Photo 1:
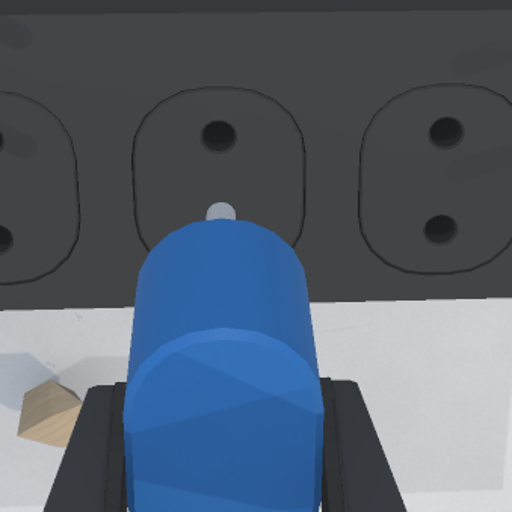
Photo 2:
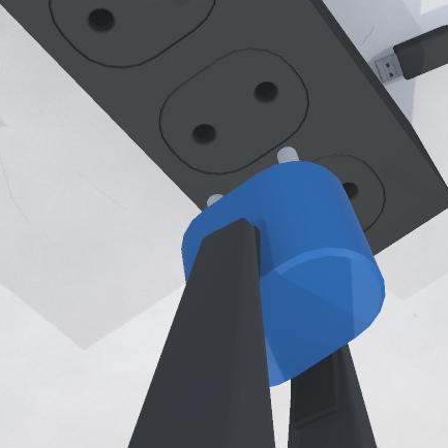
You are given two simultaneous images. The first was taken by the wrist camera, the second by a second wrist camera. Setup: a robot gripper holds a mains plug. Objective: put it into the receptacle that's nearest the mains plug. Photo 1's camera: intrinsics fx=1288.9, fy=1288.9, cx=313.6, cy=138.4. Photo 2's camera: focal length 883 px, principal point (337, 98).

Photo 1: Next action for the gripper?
It's lined up and straight, so push it straight in.
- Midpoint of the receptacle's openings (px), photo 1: (219, 186)
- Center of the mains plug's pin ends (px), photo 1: (221, 269)
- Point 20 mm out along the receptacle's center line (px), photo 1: (219, 242)
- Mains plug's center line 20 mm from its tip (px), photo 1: (222, 338)
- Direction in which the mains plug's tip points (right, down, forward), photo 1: [-0.07, -0.39, 0.92]
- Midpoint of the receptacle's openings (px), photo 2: (235, 113)
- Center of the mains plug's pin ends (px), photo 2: (251, 177)
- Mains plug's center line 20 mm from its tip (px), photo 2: (266, 231)
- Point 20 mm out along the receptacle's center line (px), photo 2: (245, 156)
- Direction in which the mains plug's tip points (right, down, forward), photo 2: [-0.23, -0.47, 0.85]
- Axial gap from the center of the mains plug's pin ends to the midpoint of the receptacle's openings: 28.9 mm
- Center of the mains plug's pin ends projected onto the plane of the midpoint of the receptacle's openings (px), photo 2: (235, 114)
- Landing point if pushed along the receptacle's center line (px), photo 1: (221, 186)
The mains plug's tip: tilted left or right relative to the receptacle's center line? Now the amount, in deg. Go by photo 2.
Left, 1.0°
